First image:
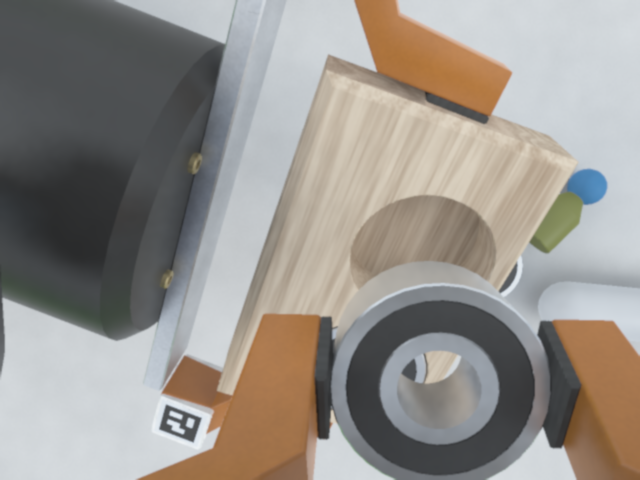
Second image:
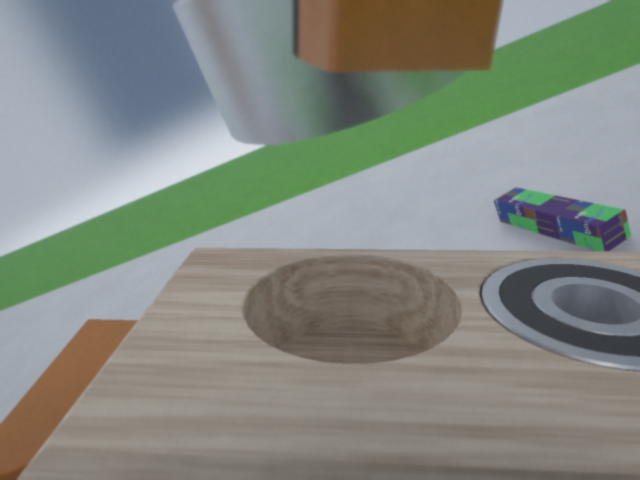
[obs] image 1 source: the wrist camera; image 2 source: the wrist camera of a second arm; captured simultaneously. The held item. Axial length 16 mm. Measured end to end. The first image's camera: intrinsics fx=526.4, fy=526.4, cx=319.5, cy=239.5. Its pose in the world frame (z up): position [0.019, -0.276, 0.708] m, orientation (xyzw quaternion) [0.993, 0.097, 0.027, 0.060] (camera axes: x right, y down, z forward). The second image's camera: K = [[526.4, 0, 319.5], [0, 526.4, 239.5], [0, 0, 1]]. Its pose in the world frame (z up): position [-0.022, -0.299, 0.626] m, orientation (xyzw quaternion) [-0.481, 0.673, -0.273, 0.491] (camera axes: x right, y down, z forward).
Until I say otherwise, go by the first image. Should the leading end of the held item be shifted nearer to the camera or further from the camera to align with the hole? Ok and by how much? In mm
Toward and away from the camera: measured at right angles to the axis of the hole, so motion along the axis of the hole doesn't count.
Further, 2.2 mm
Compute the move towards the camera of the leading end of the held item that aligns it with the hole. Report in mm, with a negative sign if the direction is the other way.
-2.2
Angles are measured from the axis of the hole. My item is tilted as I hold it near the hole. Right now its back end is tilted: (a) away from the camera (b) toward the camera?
b
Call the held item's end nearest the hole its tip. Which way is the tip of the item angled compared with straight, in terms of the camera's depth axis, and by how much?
Away from the camera, 19°
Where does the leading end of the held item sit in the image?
(426, 350)
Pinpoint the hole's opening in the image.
(421, 261)
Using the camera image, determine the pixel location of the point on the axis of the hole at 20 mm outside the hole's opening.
(434, 312)
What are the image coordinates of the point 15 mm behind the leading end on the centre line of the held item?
(437, 387)
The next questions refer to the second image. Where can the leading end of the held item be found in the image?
(350, 84)
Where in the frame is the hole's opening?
(351, 298)
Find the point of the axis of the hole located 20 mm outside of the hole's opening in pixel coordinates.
(351, 177)
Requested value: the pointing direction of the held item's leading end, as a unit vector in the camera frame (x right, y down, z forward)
[0.33, 0.82, 0.47]
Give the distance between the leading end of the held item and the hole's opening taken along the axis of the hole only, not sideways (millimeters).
33.4 mm
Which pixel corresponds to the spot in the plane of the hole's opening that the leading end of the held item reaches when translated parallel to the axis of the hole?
(350, 311)
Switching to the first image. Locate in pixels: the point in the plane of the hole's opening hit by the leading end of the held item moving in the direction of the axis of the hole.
(406, 256)
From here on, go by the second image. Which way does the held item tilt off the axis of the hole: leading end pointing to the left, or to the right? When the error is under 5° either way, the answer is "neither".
Right
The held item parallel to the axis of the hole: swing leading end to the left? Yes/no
Yes
